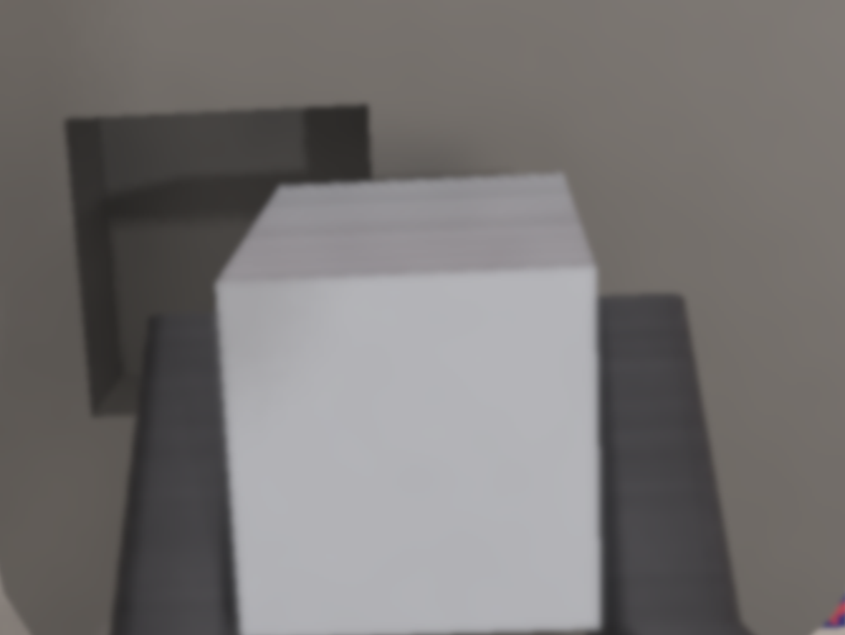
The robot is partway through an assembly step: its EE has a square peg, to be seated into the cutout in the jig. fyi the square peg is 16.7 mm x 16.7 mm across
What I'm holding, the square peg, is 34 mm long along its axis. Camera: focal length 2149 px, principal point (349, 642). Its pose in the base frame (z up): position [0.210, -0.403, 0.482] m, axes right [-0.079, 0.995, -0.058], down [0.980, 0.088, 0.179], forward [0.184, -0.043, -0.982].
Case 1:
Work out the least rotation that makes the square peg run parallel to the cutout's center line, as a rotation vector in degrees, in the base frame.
[0, 0, 0]

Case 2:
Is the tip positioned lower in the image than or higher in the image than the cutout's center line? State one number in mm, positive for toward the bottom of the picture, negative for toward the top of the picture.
+2

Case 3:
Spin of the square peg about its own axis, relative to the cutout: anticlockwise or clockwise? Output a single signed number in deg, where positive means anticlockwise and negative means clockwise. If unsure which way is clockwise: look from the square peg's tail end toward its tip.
0.0

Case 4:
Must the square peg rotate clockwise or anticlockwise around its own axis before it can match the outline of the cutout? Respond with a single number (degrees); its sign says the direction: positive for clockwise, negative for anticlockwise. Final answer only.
0.0

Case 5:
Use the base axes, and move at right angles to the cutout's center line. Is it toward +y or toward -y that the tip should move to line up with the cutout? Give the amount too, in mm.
-y, 13 mm

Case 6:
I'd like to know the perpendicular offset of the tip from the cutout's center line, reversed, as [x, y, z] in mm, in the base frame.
[-1.1, -13.0, 0.4]

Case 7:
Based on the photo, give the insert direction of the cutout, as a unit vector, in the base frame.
[-0.15, -0.02, -0.99]

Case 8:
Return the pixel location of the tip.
(426, 320)

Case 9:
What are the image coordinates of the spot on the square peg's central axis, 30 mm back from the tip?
(414, 438)

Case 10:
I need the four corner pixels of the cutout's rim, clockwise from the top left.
(63, 118), (368, 103), (382, 406), (91, 417)

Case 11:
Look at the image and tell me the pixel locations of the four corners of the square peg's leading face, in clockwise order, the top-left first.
(279, 186), (563, 173), (568, 450), (296, 460)

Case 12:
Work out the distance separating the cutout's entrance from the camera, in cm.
13.9 cm

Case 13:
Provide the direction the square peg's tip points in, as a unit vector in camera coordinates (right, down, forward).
[0.05, -0.33, 0.94]

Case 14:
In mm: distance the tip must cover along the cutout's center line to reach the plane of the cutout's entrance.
Unclear from nearly end-on: roughly 0 to 10 mm. A look from the side would settle it.

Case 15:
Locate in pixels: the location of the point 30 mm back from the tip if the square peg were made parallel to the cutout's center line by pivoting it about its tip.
(415, 438)

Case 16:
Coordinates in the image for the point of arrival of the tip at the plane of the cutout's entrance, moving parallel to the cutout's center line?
(428, 298)

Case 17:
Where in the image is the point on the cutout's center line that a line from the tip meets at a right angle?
(213, 285)
